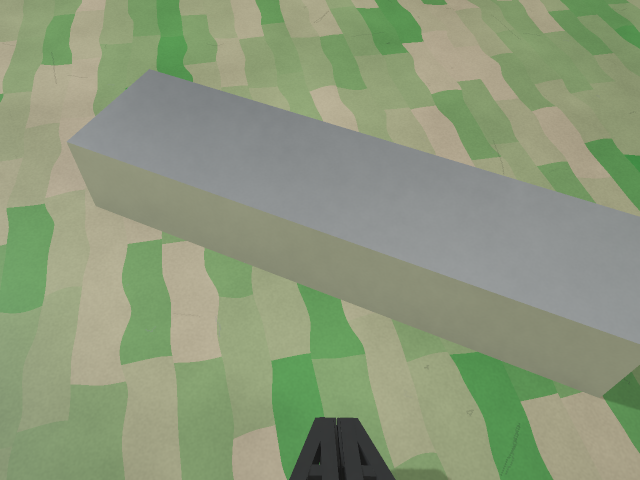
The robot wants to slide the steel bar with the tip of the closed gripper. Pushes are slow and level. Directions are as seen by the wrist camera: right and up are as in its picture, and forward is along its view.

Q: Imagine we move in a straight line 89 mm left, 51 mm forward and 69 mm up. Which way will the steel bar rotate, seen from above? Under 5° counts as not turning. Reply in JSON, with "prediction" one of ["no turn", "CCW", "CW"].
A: {"prediction": "no turn"}

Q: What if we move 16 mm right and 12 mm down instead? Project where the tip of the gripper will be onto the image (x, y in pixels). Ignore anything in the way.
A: [405, 477]
